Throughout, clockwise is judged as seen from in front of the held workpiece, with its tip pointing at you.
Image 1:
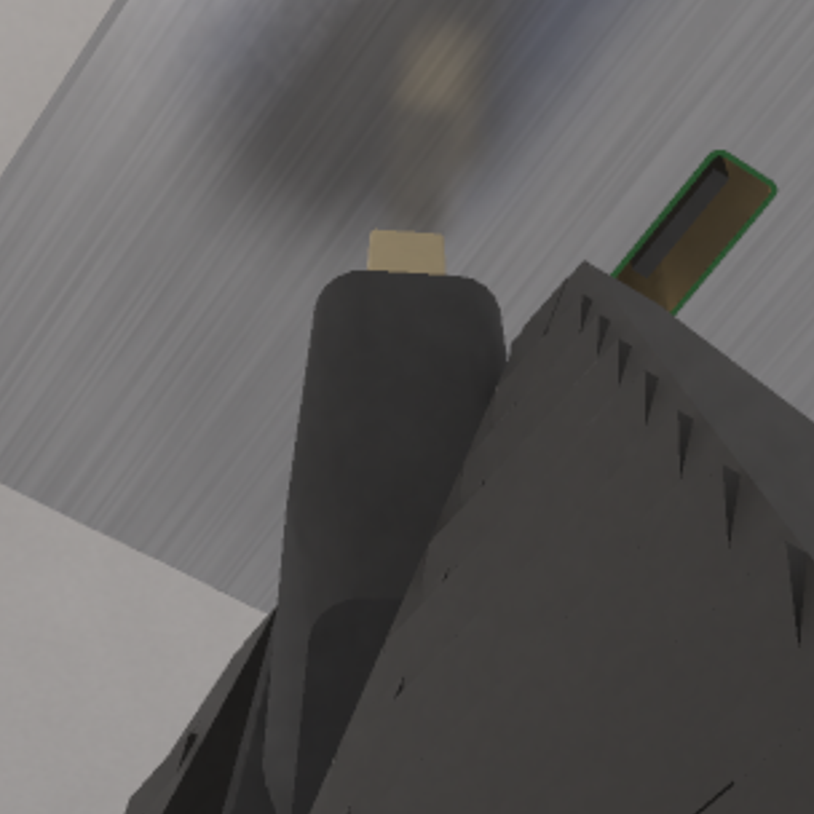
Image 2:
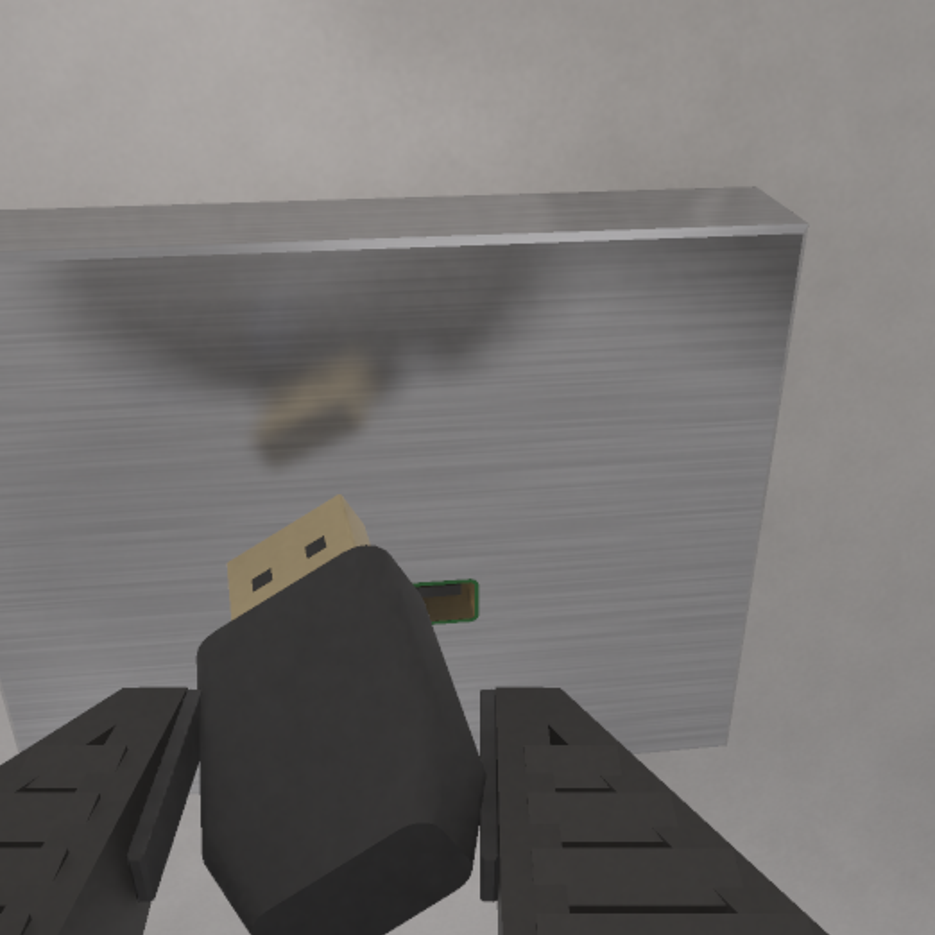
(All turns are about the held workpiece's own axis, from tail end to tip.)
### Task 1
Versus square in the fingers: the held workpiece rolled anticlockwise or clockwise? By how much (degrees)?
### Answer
28° clockwise

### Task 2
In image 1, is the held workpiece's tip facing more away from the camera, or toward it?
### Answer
away
